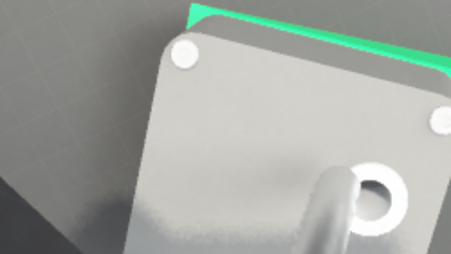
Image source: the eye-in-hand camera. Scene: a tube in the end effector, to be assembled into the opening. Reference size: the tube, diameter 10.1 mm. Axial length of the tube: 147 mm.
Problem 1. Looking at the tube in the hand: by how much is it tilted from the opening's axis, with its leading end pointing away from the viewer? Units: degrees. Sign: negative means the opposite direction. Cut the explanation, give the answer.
-2.6
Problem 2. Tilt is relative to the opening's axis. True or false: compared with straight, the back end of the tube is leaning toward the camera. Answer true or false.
false
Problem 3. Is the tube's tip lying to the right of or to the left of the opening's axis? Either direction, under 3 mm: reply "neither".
Left
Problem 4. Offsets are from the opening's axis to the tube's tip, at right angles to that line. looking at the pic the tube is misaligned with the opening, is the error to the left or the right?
to the left
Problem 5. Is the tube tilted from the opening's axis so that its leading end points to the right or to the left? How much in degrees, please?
Right, 1.7 deg
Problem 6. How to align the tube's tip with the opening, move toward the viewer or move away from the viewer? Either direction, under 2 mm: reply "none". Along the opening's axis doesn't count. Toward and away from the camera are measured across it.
Away
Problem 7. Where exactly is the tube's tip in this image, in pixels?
[338, 186]
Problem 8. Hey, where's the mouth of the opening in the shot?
[369, 200]
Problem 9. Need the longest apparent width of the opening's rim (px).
45 px
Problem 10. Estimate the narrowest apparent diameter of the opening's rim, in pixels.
42 px
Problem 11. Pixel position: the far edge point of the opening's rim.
[366, 221]
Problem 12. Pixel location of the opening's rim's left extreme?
[347, 197]
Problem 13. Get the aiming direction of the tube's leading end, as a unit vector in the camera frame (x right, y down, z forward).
[0.18, -0.39, 0.90]
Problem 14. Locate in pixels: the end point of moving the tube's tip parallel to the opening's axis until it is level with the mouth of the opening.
[341, 171]
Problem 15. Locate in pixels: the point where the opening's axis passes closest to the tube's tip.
[368, 216]
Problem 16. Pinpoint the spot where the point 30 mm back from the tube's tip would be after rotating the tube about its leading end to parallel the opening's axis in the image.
[329, 227]
